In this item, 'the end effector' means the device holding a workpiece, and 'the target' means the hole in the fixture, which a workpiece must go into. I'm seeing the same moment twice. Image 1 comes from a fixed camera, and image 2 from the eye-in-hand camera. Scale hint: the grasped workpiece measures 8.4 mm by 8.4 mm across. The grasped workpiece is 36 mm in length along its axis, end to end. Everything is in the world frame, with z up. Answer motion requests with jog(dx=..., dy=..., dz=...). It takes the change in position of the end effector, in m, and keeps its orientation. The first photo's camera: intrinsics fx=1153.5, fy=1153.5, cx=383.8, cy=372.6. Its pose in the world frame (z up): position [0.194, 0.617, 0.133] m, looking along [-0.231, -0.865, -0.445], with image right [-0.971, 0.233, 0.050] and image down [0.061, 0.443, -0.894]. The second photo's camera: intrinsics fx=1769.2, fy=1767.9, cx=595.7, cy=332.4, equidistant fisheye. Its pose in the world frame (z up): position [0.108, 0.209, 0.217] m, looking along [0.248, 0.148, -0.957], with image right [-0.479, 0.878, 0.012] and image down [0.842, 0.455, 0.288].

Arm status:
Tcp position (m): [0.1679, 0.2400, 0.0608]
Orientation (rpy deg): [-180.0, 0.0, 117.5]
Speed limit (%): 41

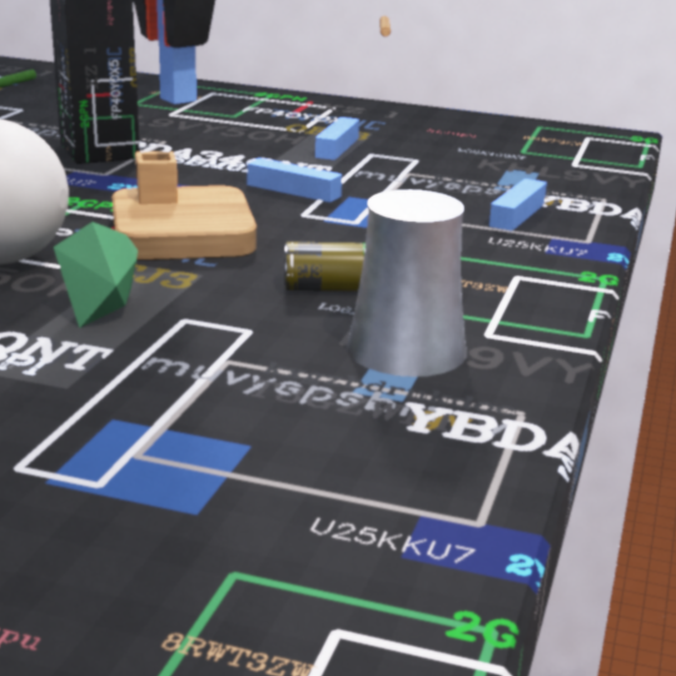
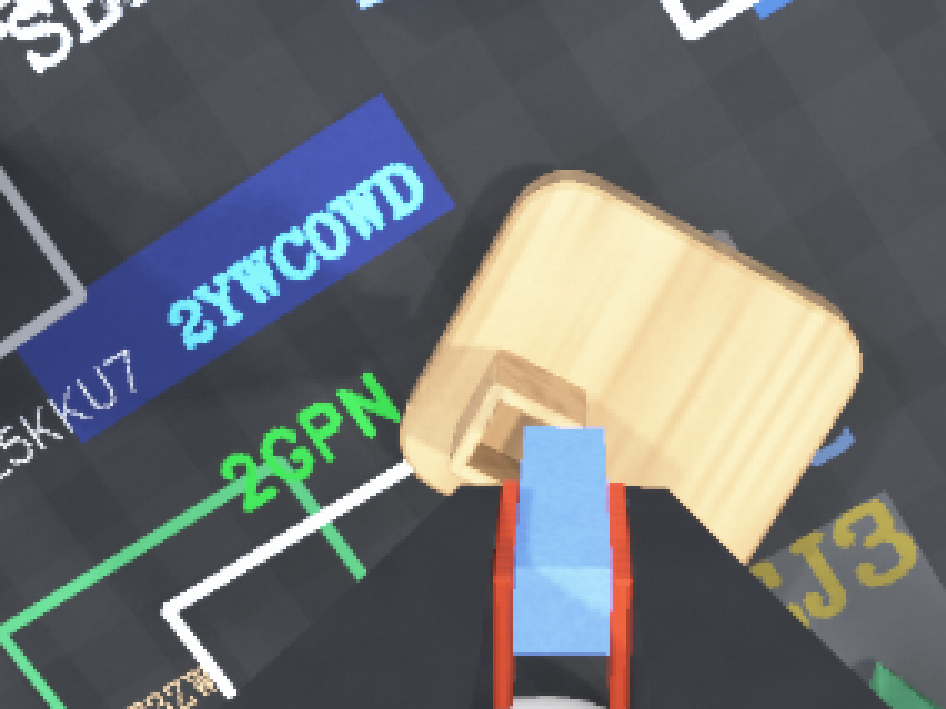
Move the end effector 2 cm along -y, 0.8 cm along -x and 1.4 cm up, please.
jog(dx=-0.0080, dy=-0.0200, dz=0.0140)
